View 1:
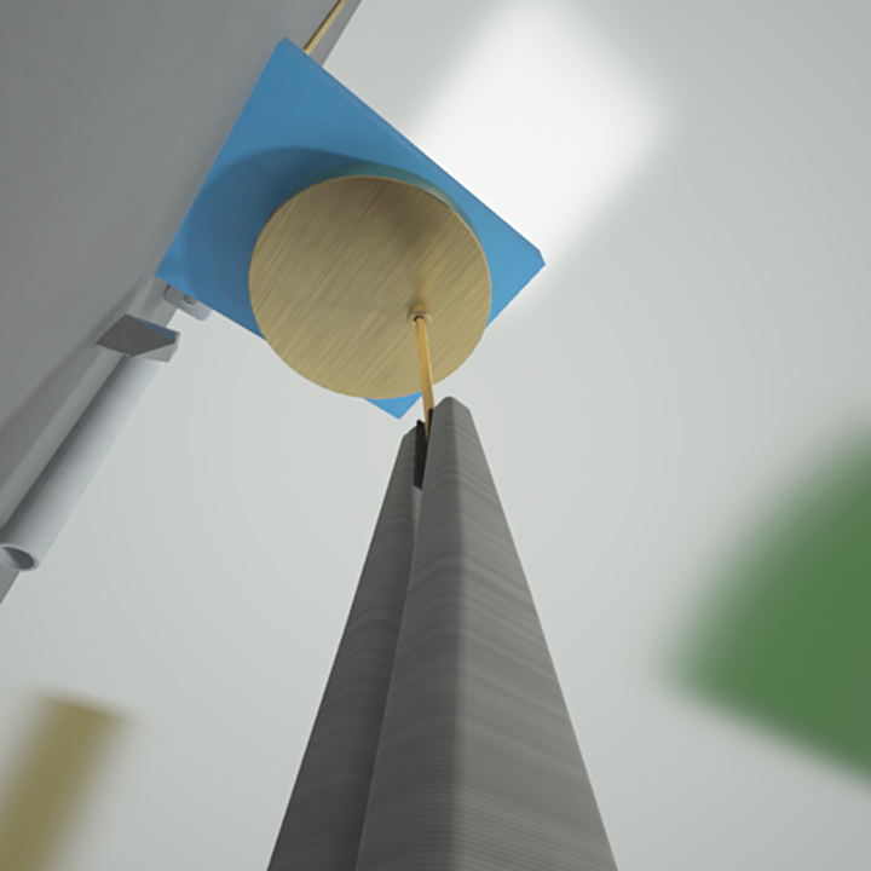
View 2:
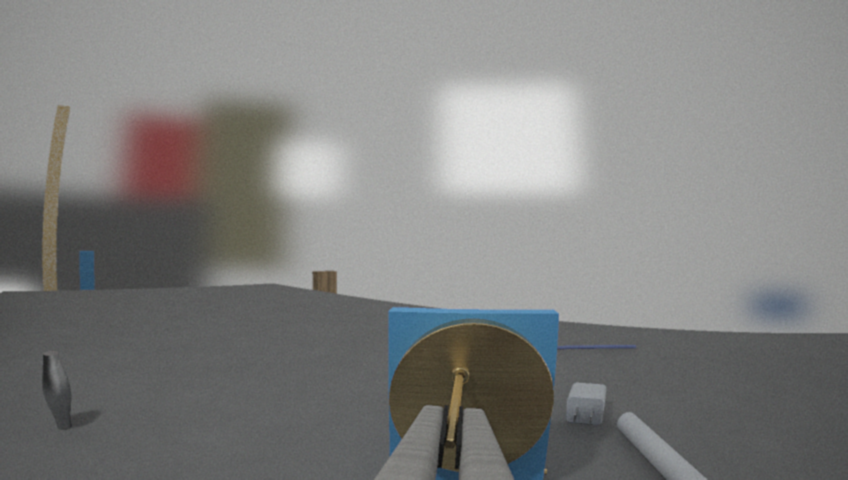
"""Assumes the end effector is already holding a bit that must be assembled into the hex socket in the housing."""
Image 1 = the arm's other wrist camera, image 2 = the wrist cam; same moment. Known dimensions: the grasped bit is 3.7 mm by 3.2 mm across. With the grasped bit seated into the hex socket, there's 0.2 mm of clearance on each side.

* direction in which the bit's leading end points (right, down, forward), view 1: [-0.08, -0.64, 0.76]
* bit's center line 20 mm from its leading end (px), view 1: [423, 353]
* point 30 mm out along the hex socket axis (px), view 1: [419, 369]
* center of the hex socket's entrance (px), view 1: [419, 321]
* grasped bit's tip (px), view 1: [419, 322]
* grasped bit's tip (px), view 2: [459, 377]
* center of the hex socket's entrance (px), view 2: [460, 376]
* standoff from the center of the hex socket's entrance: 1.6 mm
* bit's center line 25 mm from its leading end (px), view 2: [456, 394]
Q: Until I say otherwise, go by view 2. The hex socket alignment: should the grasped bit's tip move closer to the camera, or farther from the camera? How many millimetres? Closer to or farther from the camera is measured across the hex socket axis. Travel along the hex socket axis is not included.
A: 0.2 mm closer
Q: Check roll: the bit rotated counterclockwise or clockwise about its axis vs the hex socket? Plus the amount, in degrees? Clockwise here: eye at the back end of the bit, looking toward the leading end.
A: Hard to tell from this view: somewhere between 16 degrees clockwise and 13 degrees counterclockwise. A closer look or another angle would help.
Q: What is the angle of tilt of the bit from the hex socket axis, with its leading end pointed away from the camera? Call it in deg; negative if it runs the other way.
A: 3
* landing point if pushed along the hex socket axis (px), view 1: [419, 320]
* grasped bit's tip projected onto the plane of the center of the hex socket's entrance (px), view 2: [459, 376]
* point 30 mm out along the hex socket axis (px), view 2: [459, 399]
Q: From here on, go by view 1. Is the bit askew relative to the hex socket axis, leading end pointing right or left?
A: left
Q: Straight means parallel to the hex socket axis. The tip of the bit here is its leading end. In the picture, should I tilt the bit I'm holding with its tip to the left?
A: No
